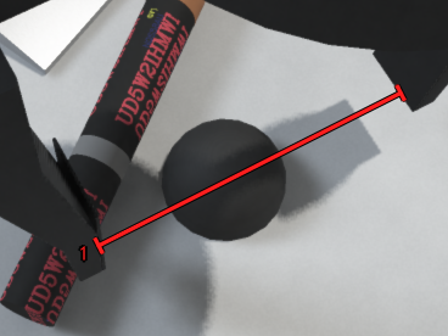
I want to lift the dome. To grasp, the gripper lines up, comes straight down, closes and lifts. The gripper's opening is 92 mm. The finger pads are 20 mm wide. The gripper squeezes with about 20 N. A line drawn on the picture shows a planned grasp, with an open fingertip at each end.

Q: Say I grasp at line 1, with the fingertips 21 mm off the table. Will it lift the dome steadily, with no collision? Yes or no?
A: No
